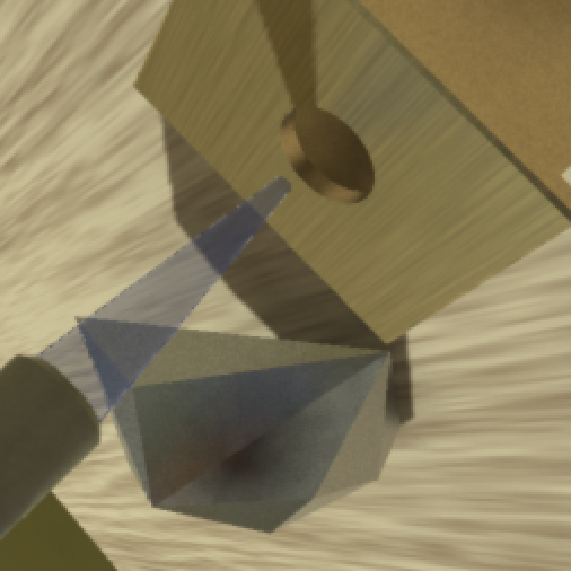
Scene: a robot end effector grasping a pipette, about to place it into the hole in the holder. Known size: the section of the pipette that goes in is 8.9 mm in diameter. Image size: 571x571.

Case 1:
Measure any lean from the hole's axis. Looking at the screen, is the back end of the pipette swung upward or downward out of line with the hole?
downward

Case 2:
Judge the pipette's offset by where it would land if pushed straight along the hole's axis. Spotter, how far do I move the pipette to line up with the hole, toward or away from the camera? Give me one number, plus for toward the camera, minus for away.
+1.5 mm

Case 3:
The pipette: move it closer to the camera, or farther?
Closer

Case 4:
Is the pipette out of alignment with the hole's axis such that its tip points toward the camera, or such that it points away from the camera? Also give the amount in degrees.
Toward, 2°
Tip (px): (284, 183)
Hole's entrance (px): (326, 156)
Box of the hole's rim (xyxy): [280, 106, 374, 203]
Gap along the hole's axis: 4.0 mm
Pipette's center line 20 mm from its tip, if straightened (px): (134, 318)
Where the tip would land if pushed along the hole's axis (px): (313, 157)
